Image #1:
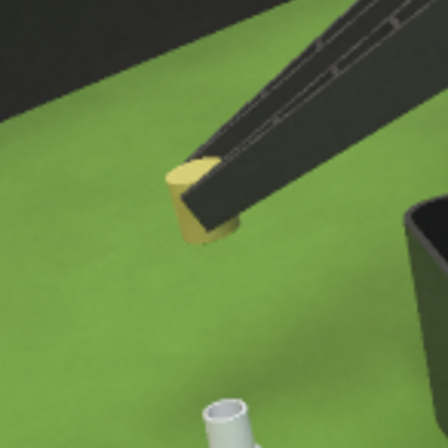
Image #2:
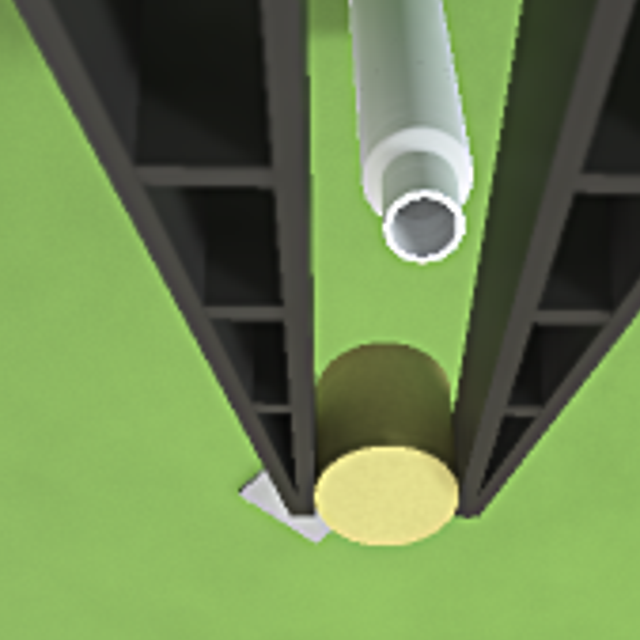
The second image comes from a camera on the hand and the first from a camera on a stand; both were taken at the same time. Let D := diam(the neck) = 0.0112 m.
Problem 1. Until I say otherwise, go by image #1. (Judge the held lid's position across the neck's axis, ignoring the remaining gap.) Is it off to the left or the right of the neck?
right

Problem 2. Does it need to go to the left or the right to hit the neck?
left

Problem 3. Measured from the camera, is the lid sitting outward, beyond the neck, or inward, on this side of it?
Outward

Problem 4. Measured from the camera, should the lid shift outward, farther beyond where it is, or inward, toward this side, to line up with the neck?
Inward

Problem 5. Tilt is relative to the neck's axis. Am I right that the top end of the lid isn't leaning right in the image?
Yes

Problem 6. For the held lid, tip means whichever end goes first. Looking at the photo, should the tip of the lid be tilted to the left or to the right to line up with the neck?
To the left.
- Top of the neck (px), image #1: (225,409)
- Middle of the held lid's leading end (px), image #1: (212,230)
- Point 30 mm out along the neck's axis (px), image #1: (204,299)
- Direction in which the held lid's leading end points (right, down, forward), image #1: [0.26, 0.95, 0.18]
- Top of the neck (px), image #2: (423,227)
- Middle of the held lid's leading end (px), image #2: (383,392)
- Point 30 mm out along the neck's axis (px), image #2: (440,356)
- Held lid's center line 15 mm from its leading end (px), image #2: (386,489)
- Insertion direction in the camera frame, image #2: [-0.06, -0.71, 0.71]
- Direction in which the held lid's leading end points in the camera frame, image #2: [-0.03, -0.77, 0.64]
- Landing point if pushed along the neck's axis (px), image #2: (368,193)
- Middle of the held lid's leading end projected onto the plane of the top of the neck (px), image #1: (241,391)

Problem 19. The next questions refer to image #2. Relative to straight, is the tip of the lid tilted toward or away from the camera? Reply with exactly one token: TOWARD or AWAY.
TOWARD

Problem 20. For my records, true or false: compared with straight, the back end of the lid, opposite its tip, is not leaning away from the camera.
False

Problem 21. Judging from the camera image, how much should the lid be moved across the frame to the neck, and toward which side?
7.0 mm toward the right

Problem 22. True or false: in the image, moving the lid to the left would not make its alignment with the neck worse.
False
